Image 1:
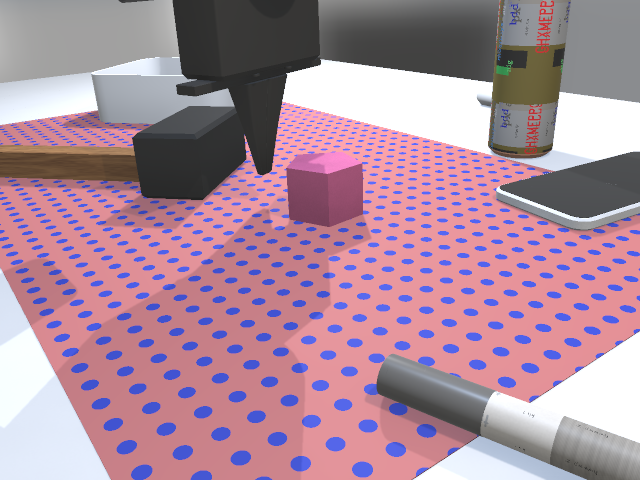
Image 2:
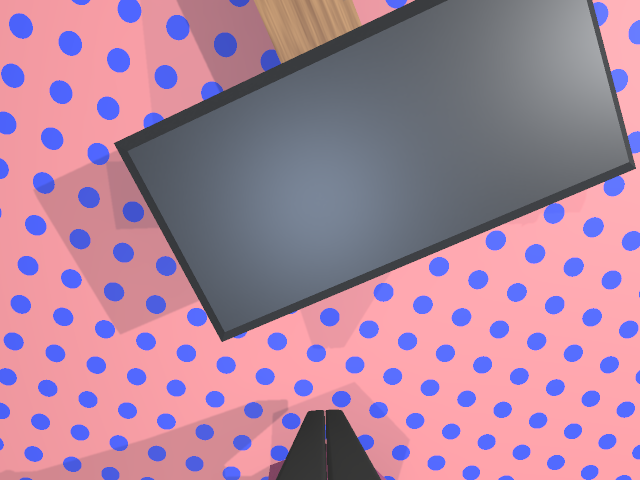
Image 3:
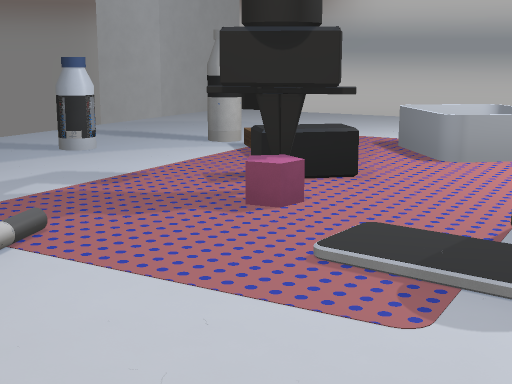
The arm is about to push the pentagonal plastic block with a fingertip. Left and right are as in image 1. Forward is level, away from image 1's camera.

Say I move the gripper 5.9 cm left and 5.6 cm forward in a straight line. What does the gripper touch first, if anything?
The mallet
